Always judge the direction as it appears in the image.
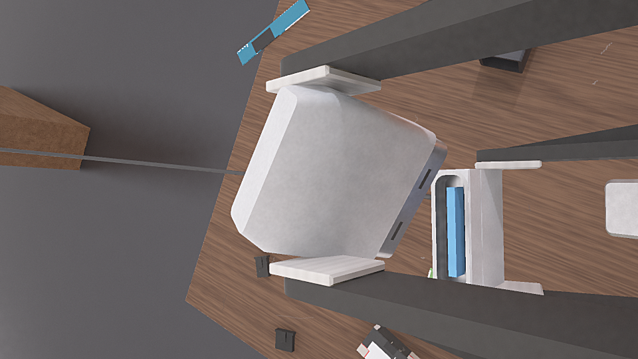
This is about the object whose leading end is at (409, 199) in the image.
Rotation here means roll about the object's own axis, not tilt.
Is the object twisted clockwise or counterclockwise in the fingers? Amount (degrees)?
Clockwise, 28°
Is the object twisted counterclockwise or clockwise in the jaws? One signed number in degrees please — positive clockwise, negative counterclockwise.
28
